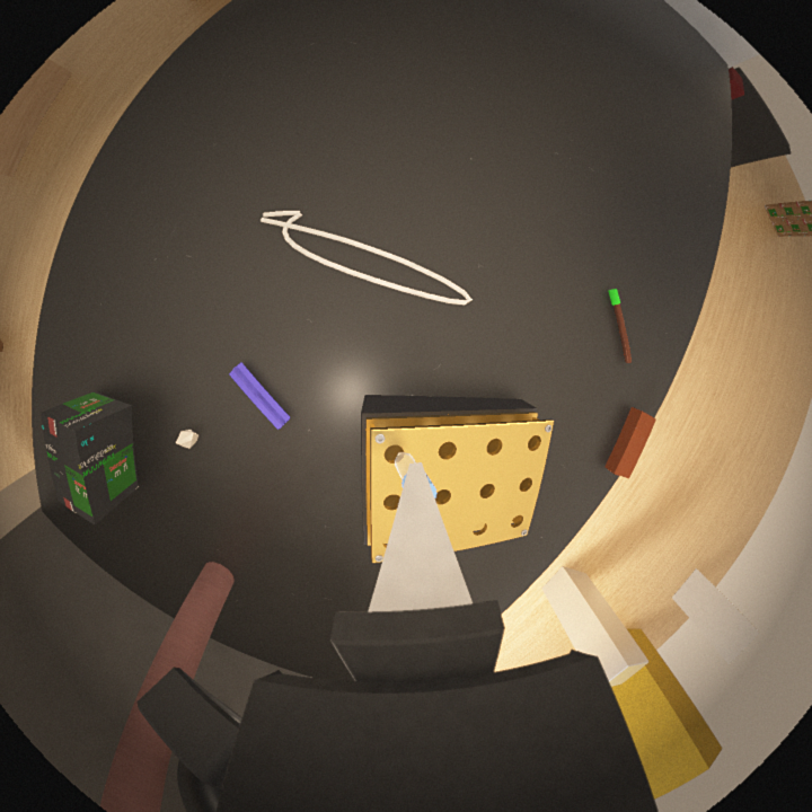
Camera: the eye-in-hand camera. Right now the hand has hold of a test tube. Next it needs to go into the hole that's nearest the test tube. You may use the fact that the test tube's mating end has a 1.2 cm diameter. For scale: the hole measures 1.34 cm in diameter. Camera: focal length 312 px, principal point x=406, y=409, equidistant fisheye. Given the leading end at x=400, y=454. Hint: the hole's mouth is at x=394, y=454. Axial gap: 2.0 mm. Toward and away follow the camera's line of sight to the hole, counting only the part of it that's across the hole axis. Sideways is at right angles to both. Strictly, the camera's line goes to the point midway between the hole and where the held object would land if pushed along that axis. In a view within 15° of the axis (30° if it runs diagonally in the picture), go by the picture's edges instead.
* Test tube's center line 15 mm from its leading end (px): x=405, y=464
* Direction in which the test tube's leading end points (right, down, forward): [-0.24, -0.28, 0.93]
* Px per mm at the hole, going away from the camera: 1.4
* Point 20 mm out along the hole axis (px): x=401, y=467
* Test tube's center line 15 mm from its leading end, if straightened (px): x=405, y=464
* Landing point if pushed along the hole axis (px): x=399, y=453

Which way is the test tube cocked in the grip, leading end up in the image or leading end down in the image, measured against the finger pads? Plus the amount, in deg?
0.0°

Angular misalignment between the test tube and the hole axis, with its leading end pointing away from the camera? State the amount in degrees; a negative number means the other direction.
-0.3
